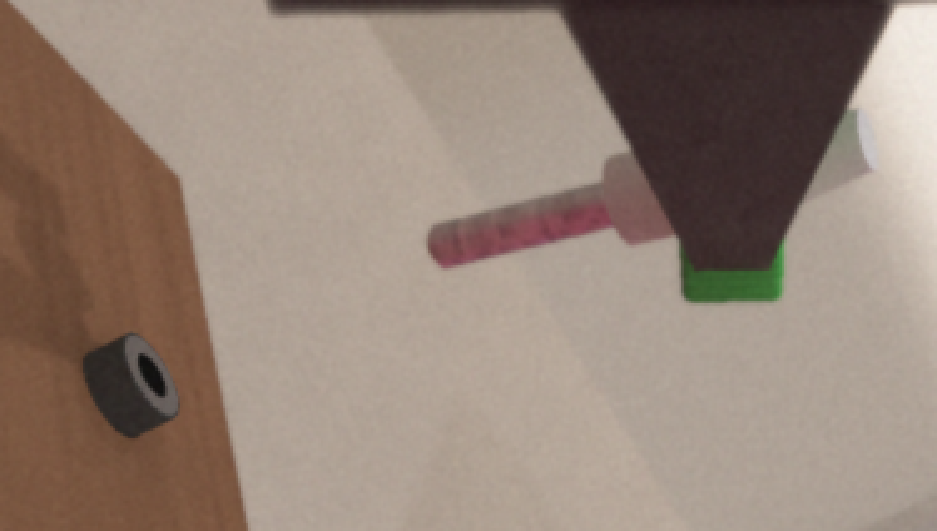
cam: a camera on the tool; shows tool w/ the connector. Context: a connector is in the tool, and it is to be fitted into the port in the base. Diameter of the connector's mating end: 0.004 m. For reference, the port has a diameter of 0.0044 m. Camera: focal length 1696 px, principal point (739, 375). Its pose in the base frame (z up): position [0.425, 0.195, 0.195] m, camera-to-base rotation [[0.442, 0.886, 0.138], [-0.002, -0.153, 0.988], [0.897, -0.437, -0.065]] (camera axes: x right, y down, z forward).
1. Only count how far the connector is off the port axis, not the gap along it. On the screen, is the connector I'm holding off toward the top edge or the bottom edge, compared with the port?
bottom
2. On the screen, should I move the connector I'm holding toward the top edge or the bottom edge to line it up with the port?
top
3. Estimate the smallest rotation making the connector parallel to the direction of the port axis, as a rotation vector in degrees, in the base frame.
[-18, -11, 0]
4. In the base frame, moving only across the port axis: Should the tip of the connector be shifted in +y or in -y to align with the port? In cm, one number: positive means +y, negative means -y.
0.16
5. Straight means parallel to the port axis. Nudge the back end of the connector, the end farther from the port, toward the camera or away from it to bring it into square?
Away from it
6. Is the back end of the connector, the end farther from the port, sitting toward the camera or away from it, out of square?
Toward the camera
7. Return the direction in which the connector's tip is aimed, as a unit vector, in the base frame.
[-0.19, 0.31, -0.93]
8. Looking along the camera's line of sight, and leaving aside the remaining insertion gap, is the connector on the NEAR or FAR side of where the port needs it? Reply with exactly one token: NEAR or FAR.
NEAR
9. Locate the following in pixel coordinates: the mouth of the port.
(151, 375)
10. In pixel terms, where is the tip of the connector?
(435, 247)
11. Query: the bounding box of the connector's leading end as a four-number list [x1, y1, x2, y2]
[426, 232, 444, 263]
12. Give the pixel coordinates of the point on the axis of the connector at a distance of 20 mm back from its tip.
(645, 195)
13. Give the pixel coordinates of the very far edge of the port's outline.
(159, 371)
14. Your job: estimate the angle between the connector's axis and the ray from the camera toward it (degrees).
61
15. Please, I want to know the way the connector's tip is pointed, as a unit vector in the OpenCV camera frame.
[-0.92, 0.19, 0.34]
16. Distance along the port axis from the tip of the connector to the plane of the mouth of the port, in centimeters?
2.80 cm
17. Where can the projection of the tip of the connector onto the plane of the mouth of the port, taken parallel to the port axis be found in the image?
(151, 389)
